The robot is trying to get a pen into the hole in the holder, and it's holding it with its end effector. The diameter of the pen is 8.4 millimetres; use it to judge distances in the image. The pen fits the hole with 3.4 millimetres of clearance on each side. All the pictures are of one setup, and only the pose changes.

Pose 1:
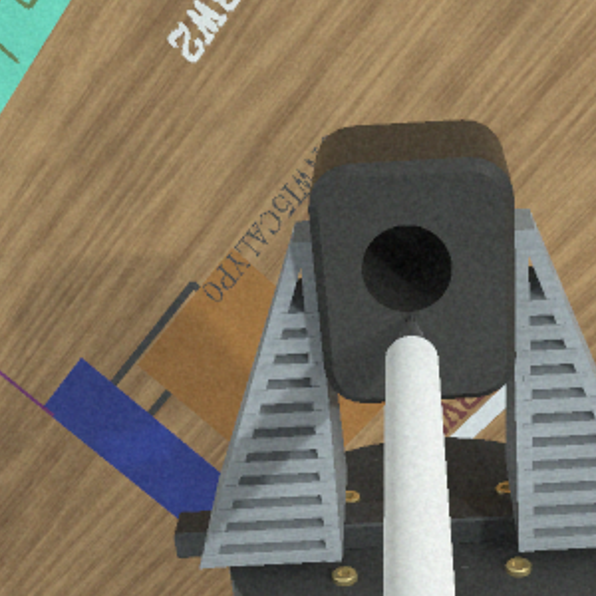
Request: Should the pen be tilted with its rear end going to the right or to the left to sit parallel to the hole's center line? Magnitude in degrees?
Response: 0.0°
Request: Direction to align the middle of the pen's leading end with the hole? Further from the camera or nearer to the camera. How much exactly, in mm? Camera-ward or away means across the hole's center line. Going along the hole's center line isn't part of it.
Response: 8.5 mm nearer
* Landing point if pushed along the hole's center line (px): (410, 316)
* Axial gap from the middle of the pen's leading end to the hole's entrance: 0.1 mm

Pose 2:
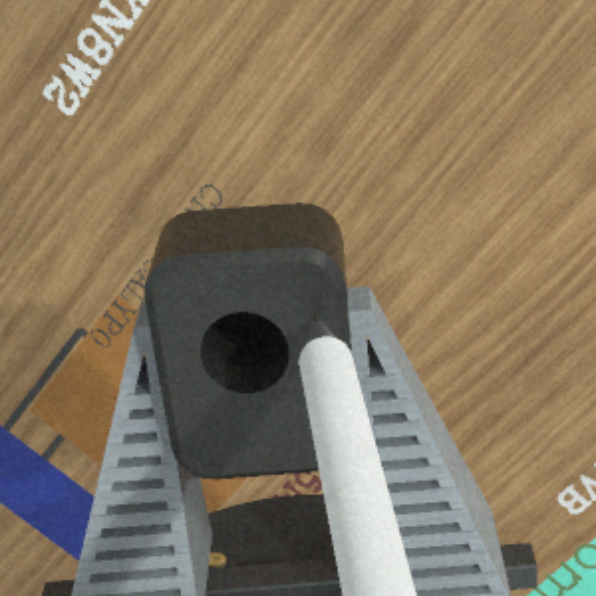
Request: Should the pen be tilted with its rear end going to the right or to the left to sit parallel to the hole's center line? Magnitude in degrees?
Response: 5.0° left
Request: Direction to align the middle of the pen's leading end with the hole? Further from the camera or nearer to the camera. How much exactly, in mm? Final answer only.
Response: 7.5 mm further
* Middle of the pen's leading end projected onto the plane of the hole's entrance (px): (315, 317)
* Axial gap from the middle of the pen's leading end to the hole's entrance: 0.2 mm

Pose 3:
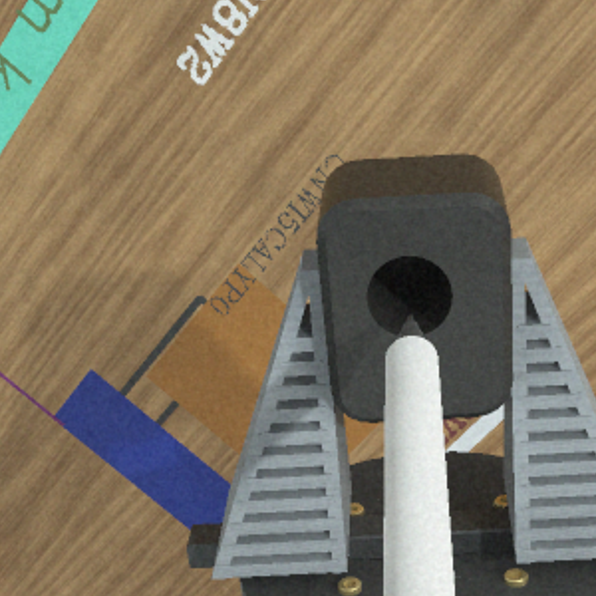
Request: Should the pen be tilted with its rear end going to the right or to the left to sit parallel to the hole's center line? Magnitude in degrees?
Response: 0.0°
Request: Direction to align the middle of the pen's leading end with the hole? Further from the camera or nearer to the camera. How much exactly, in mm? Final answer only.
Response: 0.0 mm
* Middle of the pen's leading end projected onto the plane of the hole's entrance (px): (409, 297)
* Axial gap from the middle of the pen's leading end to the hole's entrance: 8.9 mm

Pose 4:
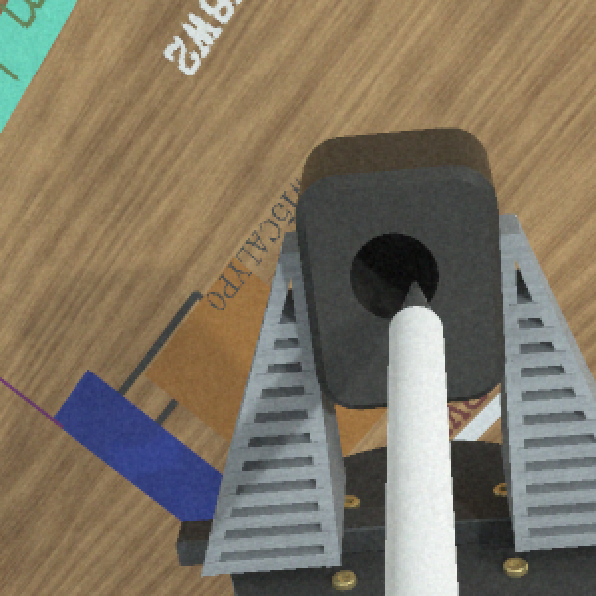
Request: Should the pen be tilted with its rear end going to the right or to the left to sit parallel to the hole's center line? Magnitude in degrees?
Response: 0.5° right
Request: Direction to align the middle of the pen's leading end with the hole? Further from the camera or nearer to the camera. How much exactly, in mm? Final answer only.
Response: 0.1 mm nearer
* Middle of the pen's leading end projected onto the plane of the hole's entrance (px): (415, 277)
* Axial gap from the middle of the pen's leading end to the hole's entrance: 2.9 mm
